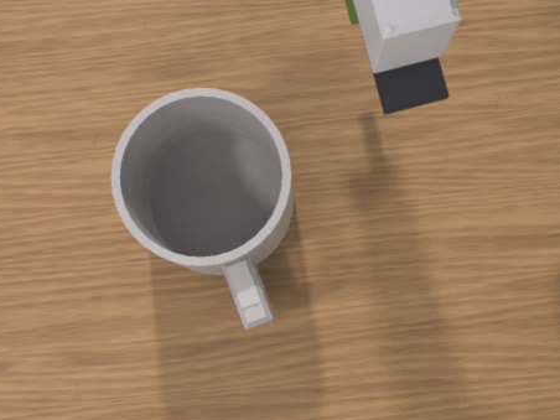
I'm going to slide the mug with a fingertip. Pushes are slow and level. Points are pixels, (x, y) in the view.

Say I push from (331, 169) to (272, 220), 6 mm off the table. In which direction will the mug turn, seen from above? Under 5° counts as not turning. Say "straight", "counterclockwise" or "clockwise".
clockwise
